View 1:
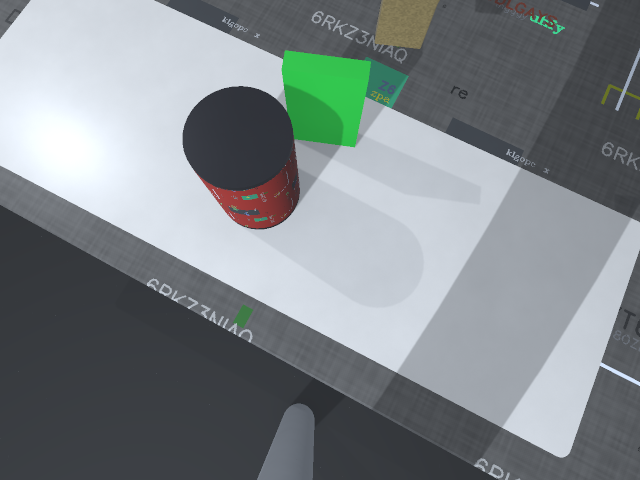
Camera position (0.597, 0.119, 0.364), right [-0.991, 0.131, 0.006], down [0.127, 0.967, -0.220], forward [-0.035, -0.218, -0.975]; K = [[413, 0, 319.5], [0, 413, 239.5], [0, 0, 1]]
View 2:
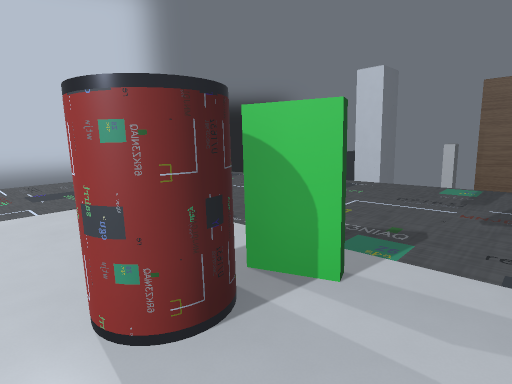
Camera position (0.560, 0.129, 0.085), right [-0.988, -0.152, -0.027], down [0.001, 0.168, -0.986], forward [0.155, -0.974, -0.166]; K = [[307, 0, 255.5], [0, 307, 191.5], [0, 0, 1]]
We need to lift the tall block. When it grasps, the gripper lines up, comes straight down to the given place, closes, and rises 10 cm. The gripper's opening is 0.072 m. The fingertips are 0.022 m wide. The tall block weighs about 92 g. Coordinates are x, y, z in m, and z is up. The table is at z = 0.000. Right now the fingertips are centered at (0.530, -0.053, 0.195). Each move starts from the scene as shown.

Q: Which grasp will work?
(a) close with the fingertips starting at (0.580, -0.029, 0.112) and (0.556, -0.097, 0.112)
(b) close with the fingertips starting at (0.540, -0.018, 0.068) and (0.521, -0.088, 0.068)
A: (b)
